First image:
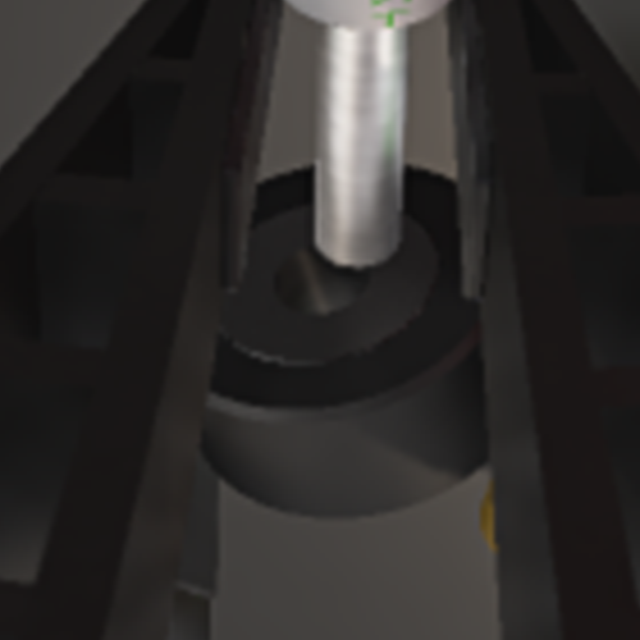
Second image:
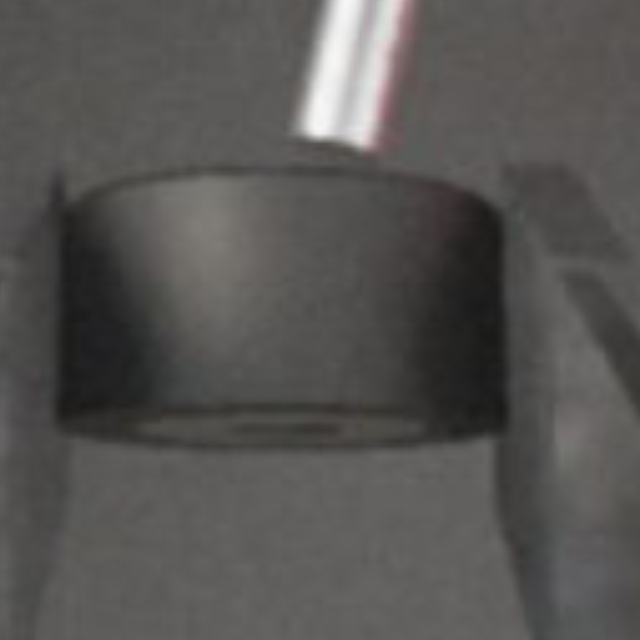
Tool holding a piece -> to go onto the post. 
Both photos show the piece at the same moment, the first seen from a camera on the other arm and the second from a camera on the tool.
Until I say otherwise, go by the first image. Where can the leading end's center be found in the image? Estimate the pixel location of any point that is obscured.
[322, 277]

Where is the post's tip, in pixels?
[357, 237]

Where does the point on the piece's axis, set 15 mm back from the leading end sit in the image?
[359, 379]

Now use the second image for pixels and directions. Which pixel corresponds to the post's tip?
[335, 150]

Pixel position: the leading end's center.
[282, 210]

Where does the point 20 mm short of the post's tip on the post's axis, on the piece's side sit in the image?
[271, 421]

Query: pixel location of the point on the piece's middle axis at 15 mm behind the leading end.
[282, 422]

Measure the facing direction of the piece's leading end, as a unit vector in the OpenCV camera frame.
[0.00, -0.95, 0.30]

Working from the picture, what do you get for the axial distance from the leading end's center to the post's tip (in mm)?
5 mm

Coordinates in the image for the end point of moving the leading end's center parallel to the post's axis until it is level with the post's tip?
[299, 141]

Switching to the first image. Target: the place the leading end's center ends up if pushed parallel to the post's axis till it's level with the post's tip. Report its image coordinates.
[323, 236]

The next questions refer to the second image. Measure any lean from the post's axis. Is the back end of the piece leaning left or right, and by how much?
Right, 13°
